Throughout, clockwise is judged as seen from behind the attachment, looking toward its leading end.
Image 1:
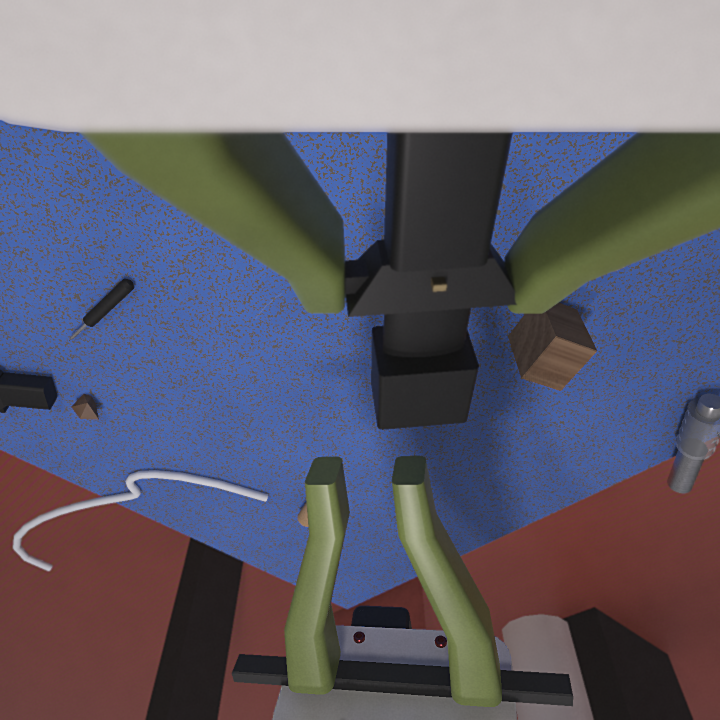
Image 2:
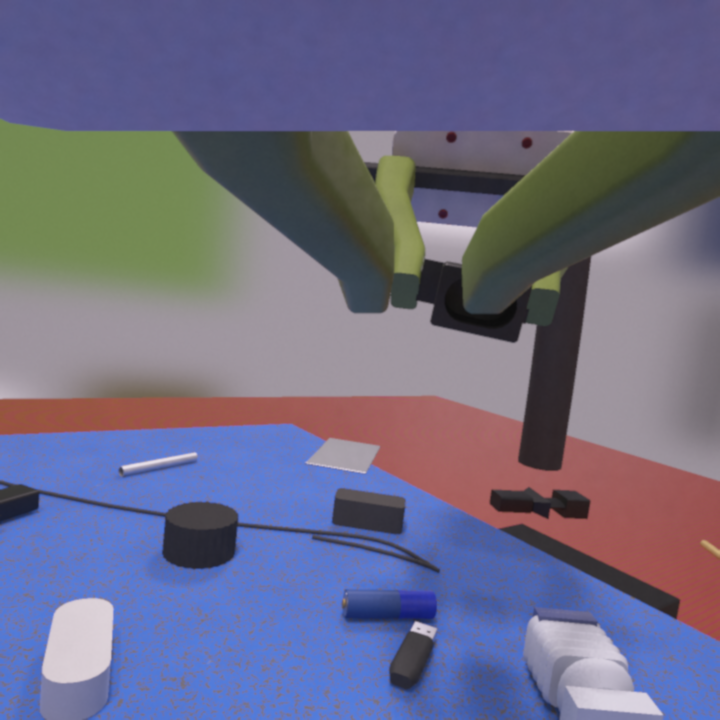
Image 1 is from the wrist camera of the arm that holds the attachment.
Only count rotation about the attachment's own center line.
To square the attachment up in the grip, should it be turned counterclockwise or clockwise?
Clockwise
